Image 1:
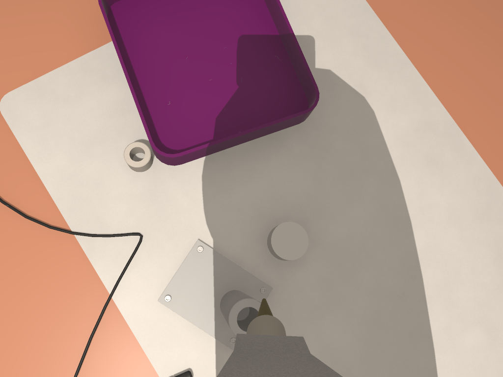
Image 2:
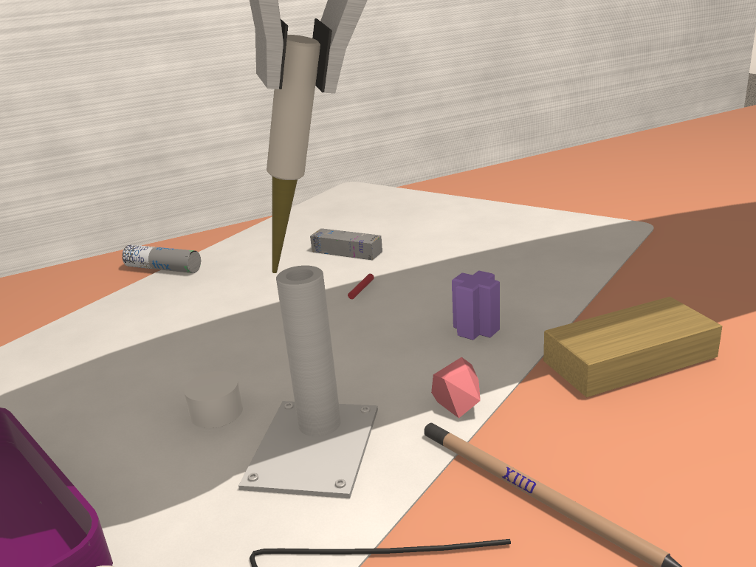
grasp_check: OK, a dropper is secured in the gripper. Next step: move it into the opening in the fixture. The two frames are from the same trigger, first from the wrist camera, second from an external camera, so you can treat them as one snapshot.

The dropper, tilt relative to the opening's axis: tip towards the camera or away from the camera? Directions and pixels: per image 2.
away

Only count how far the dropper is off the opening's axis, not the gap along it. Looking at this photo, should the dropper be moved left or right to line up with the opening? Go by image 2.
It should be moved right.

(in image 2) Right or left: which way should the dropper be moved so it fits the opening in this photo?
right

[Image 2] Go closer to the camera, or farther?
Closer.

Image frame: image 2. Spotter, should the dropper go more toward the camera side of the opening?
Yes

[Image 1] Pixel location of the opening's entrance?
(248,319)

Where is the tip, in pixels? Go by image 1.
(264,300)

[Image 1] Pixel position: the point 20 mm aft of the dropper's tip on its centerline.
(264,311)

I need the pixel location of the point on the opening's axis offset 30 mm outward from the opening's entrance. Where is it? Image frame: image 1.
(256,327)

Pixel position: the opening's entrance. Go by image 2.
(299,274)

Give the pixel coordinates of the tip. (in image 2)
(274,272)

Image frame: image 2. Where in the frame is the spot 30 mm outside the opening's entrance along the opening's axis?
(291,215)

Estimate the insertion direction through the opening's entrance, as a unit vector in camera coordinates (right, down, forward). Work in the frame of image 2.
[0.08, 0.90, 0.43]

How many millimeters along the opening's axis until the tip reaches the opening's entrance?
0 mm

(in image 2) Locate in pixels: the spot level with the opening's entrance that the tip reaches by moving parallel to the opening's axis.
(274,272)

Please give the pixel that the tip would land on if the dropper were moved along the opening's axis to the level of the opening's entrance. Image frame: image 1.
(263,300)
